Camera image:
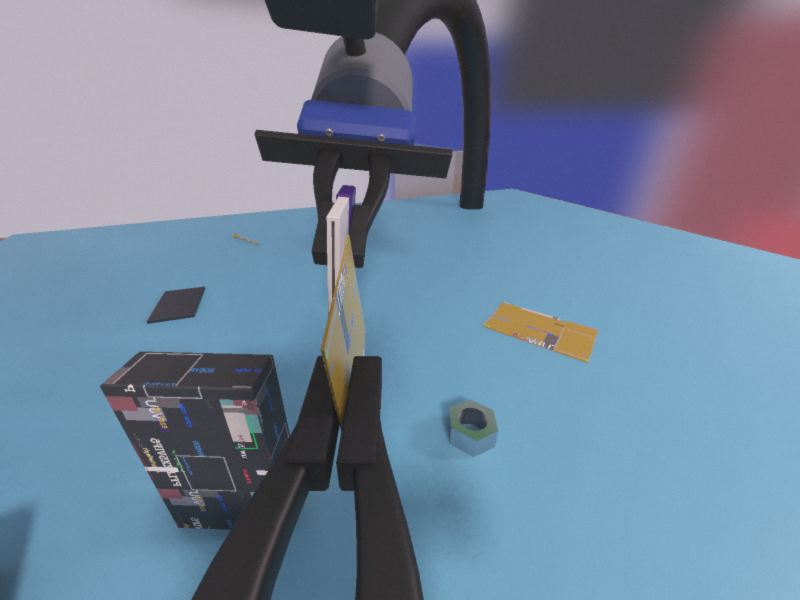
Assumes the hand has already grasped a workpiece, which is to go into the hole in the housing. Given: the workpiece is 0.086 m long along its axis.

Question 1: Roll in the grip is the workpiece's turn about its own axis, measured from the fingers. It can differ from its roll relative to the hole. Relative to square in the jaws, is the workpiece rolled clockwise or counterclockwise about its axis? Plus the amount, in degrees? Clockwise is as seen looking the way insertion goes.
counterclockwise, 6 deg
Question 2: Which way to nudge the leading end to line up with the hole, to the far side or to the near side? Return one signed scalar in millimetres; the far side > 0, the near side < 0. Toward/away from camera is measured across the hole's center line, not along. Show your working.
Leading end at (357, 286), hole at (333, 273)
Gap along the axis ≈ 4.0 mm
Pushed straight in, it lands at (357, 282)
Its miss has a component of 2.0 px to the far side
Scale that way ≈ 1.72 px/mm
Offset = 2.0 / 1.72 = 1.2 mm
=> -1.2
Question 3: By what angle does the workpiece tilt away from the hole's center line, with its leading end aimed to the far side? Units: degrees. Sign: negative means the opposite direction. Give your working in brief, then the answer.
If it were straight, the workpiece would be seen about 30° from end-on
It's seen about 27° from end-on
Its back end leans 30 - 27 = 3° to the near side, so its leading end points to the far side
=> 3
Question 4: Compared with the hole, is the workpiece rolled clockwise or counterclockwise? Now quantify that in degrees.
counterclockwise, 11 deg
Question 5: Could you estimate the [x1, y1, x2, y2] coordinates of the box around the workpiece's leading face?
[347, 237, 364, 328]
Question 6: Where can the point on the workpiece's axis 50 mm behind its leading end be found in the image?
(350, 347)
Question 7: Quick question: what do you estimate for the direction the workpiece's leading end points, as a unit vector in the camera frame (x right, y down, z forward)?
[-0.06, -0.47, 0.88]
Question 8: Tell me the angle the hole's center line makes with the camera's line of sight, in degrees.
29 deg
